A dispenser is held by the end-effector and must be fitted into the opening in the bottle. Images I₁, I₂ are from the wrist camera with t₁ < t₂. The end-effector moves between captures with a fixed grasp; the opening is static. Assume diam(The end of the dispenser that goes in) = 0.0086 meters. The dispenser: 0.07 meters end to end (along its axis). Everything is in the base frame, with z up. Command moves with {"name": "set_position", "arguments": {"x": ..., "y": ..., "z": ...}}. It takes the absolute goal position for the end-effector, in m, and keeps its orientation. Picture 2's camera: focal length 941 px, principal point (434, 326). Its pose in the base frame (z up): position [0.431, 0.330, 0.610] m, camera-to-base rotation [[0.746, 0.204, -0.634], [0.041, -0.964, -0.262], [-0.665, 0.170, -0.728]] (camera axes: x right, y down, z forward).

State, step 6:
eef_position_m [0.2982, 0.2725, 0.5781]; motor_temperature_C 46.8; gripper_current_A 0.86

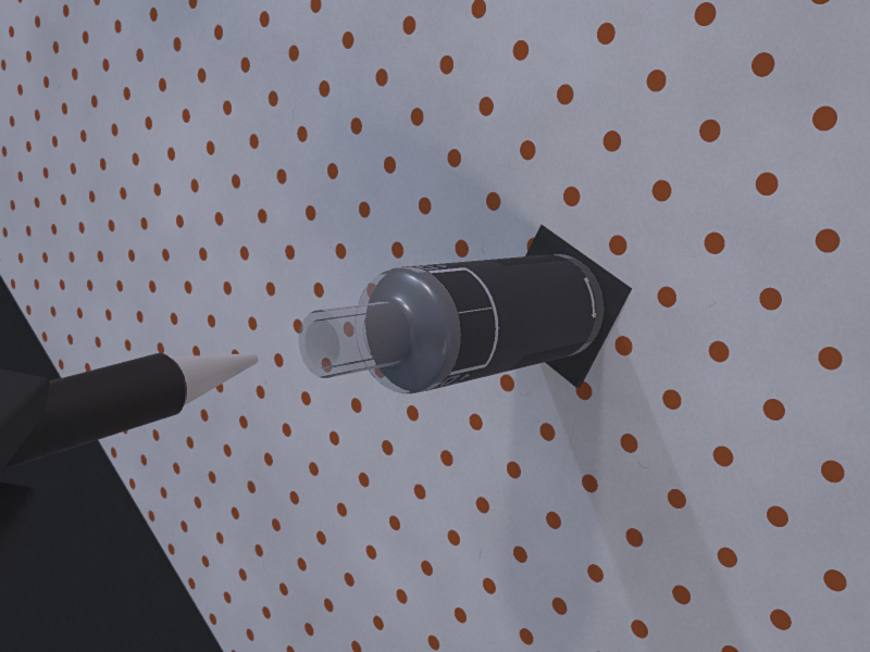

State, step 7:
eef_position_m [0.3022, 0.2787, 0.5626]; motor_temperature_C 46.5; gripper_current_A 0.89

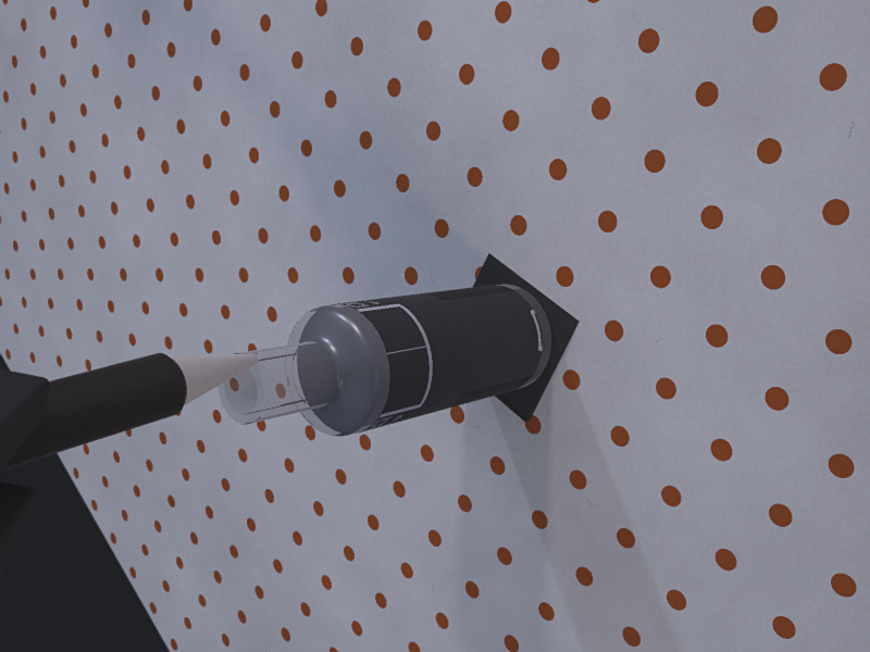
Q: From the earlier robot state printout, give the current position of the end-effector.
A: [0.3022, 0.2787, 0.5626]
